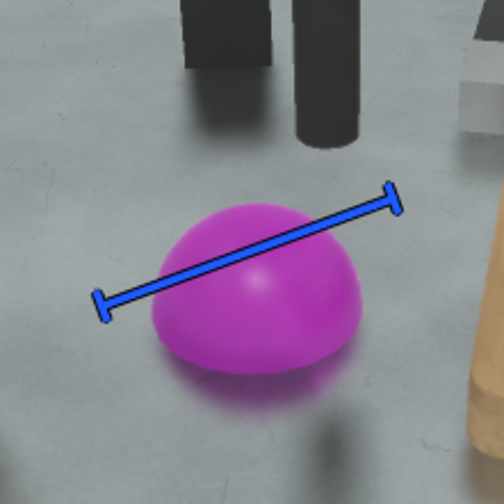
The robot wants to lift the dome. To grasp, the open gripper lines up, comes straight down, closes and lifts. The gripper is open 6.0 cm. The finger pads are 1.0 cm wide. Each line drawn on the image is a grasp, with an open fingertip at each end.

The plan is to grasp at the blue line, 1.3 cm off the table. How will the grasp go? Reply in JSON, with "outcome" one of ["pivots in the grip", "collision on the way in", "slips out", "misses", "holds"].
{"outcome": "slips out"}
